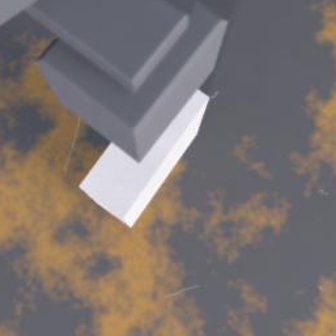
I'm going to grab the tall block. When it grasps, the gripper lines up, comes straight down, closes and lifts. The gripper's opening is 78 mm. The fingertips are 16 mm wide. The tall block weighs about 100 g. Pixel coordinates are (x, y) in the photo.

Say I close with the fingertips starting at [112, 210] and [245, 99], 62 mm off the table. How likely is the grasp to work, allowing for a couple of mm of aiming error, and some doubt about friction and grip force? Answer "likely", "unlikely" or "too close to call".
unlikely
